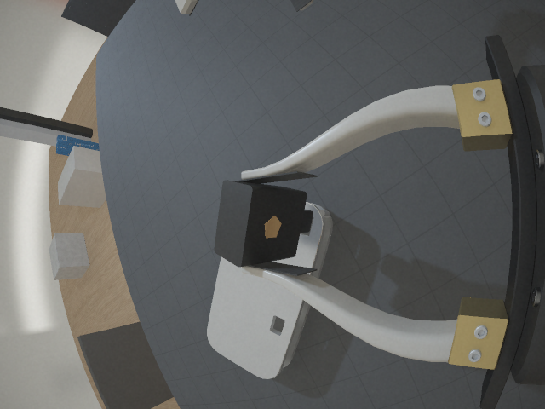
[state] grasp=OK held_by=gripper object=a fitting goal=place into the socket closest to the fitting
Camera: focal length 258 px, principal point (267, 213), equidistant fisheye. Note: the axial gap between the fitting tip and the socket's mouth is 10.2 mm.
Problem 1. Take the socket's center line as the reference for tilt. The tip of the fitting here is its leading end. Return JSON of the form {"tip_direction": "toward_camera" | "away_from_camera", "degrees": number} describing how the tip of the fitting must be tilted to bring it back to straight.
{"tip_direction": "away_from_camera", "degrees": 15}
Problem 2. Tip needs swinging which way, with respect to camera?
Away from the camera.
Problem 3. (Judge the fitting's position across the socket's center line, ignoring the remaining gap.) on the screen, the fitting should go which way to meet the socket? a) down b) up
a
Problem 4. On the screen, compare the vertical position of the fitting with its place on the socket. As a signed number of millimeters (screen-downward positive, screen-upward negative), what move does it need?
+3.1 mm
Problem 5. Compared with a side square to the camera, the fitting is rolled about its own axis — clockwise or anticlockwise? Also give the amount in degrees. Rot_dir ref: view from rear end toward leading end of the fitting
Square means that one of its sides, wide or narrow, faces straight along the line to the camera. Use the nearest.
clockwise, 15°
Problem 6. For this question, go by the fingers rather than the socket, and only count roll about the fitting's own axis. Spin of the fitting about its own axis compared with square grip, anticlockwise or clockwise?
clockwise
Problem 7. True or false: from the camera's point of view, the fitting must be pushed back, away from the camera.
True
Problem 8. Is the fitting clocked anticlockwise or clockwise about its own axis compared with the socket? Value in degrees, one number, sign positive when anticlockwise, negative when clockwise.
1
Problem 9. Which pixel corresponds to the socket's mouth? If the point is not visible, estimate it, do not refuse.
(304, 225)
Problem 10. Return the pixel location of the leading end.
(306, 220)
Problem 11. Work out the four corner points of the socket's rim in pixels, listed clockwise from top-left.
(300, 213), (314, 216), (308, 237), (295, 233)
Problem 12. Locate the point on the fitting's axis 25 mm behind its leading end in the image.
(280, 221)
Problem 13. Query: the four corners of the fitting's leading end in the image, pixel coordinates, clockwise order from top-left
(302, 209), (313, 212), (309, 231), (299, 228)
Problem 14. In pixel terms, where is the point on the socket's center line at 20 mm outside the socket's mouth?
(293, 224)
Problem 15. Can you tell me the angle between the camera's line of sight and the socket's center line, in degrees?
22°
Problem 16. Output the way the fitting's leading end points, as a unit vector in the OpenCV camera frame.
[0.71, 0.00, 0.71]
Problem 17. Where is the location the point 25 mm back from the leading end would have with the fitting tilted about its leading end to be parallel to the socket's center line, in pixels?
(290, 219)
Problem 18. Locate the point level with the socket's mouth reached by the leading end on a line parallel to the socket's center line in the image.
(311, 220)
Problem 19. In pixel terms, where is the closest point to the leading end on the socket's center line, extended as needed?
(299, 224)
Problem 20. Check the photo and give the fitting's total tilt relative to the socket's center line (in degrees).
15°
